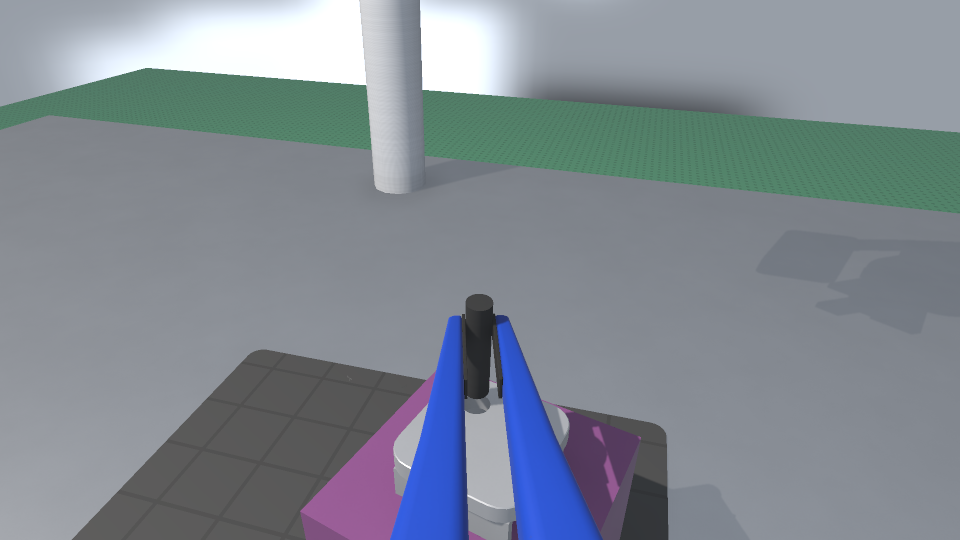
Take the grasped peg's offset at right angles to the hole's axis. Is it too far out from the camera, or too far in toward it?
Too far out from the camera, 3 mm.
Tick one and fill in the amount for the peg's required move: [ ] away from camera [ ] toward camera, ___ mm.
Toward camera, 3 mm
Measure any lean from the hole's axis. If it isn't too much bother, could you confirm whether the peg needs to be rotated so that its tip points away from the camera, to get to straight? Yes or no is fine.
No
